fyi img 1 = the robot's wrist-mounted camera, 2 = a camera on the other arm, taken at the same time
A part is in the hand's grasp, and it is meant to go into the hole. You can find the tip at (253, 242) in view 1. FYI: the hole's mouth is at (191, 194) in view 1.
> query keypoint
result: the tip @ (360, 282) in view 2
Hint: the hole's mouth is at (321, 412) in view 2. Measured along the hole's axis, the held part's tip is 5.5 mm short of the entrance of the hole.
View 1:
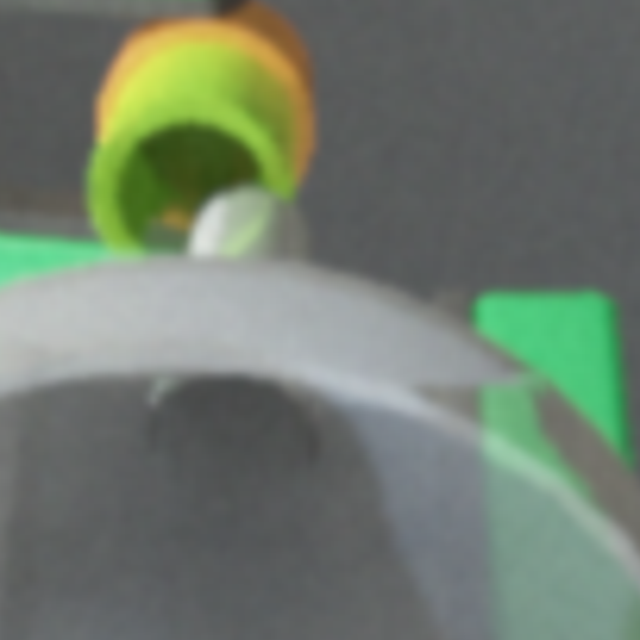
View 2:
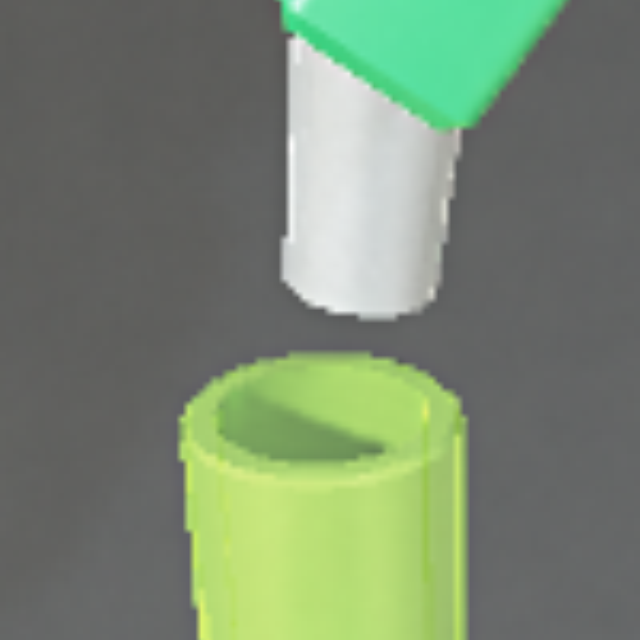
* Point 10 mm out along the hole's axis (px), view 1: (183, 228)
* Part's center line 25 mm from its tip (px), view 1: (237, 391)
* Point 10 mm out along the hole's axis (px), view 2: (313, 240)
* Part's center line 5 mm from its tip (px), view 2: (368, 196)
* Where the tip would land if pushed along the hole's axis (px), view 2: (363, 373)
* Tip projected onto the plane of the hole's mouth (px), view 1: (255, 222)
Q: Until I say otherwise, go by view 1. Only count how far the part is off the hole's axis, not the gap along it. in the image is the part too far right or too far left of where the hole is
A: too far right
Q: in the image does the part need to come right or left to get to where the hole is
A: left
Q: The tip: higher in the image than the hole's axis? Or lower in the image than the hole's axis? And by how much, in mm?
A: 2.2 mm lower
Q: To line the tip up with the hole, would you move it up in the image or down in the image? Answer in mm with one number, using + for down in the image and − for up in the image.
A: -2.2
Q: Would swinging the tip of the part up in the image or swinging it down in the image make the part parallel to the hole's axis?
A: Down
